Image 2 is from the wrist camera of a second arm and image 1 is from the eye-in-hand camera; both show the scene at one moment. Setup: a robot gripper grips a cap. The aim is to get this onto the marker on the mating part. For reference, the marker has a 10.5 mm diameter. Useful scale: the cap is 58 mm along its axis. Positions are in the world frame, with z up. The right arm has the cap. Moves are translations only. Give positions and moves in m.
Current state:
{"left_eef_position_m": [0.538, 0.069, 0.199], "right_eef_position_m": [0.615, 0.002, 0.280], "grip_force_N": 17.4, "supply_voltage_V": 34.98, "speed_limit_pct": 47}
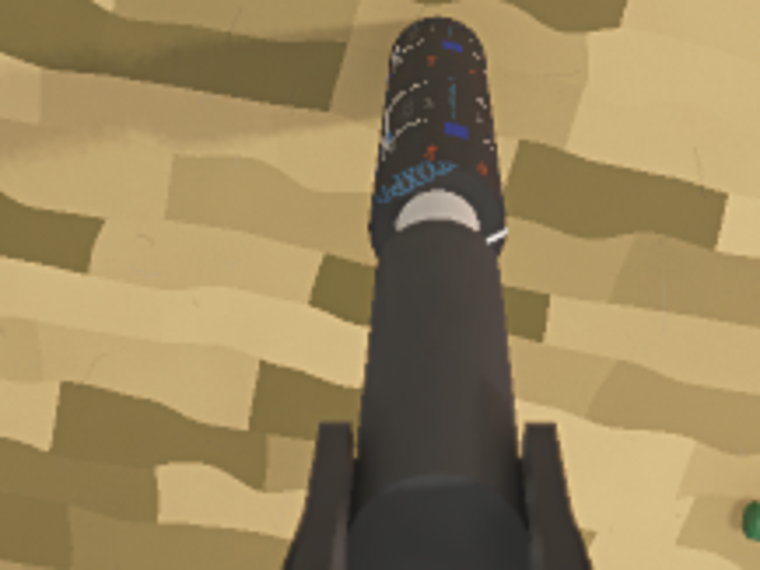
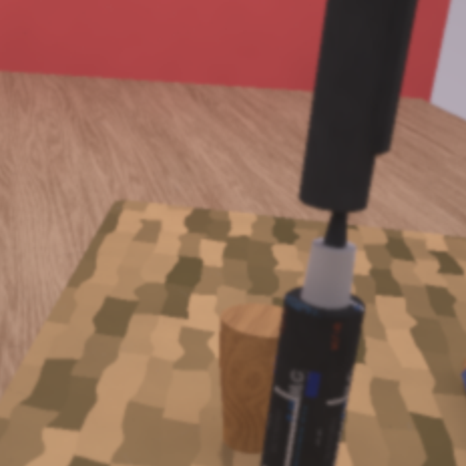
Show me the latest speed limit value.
47%
